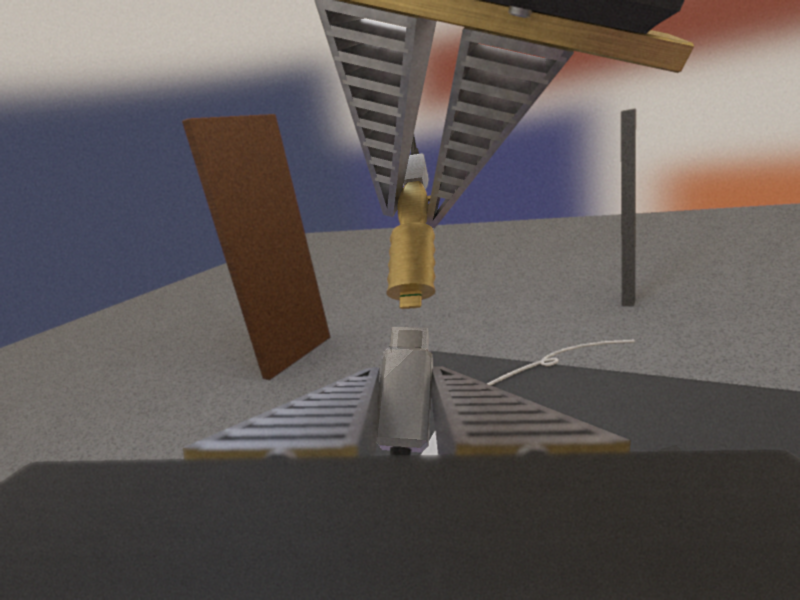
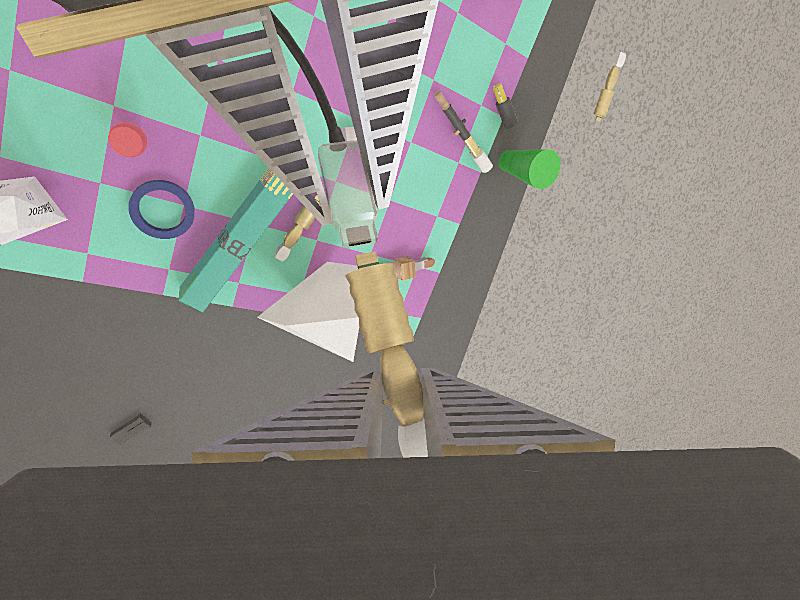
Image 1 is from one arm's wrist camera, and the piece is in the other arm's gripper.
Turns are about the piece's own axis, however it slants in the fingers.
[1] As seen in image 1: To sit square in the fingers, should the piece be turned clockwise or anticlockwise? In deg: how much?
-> 15.3° clockwise

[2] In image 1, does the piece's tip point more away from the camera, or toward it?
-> toward

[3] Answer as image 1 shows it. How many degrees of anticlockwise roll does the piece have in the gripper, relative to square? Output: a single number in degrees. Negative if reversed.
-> 15.3

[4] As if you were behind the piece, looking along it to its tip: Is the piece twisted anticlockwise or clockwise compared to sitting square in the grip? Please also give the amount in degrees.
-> 15.3° clockwise
